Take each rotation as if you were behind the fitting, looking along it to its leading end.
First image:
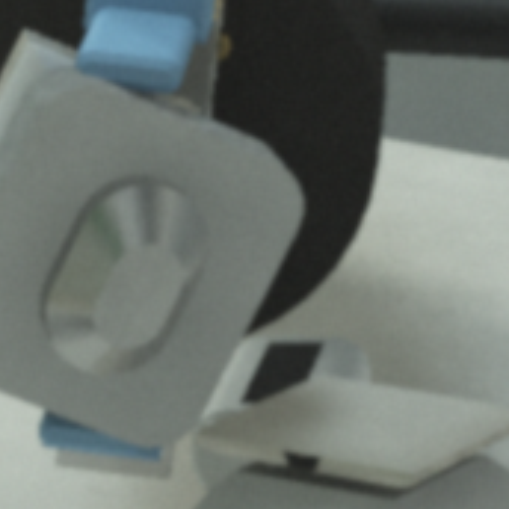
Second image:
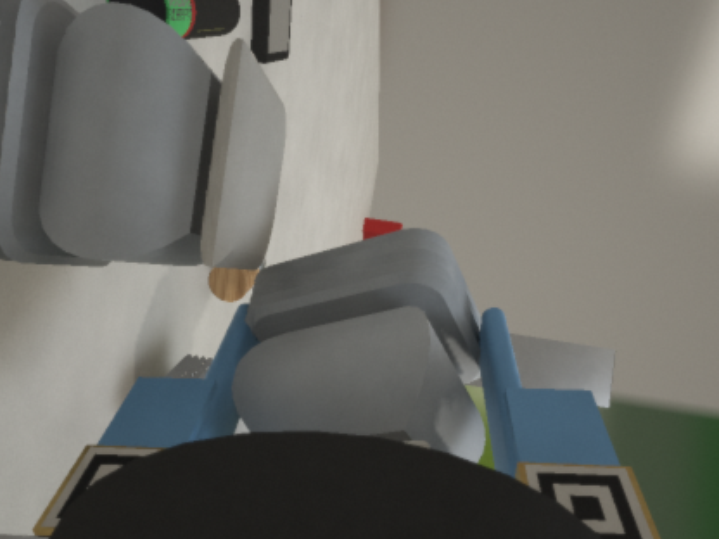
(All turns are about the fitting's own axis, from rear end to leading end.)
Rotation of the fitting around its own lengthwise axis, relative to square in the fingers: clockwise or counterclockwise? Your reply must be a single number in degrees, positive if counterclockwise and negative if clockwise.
21
